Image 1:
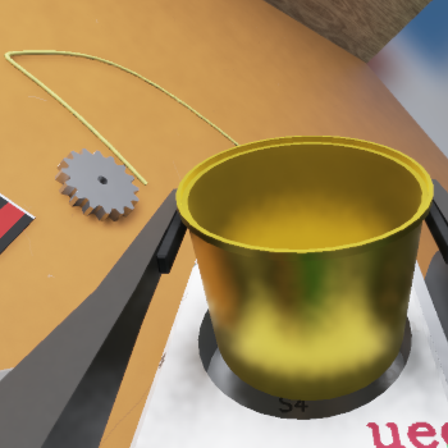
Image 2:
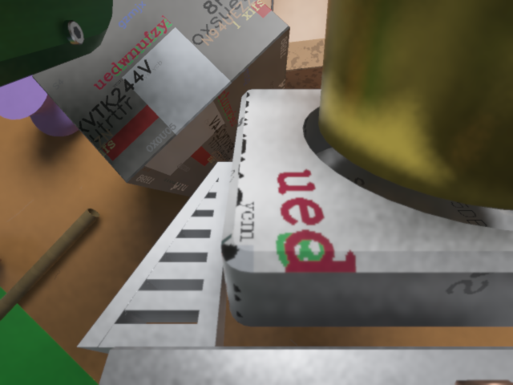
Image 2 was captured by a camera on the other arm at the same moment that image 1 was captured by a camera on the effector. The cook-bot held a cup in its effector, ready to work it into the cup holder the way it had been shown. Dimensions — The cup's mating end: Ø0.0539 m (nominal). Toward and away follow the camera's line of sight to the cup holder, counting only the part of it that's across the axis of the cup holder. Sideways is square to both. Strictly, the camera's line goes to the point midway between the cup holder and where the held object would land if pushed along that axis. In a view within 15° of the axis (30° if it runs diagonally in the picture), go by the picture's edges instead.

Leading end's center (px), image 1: [309, 319]
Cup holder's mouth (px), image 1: [304, 323]
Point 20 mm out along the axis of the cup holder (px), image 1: [301, 267]
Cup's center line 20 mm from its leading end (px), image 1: [306, 262]
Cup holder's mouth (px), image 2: [429, 136]
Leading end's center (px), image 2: [434, 132]
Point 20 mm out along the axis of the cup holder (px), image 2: [475, 42]
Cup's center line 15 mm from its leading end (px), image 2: [469, 61]
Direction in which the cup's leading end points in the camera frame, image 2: [0.00, 0.77, 0.63]
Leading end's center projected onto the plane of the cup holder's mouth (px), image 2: [430, 139]
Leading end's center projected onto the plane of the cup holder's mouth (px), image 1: [309, 324]
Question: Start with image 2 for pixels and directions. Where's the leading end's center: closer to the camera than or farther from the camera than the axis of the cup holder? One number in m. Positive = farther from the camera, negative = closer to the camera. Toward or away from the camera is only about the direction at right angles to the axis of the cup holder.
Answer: -0.0015
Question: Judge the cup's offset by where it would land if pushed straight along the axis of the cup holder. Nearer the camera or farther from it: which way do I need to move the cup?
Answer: Farther from it.
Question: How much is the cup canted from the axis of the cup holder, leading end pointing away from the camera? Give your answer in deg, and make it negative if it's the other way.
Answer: 0
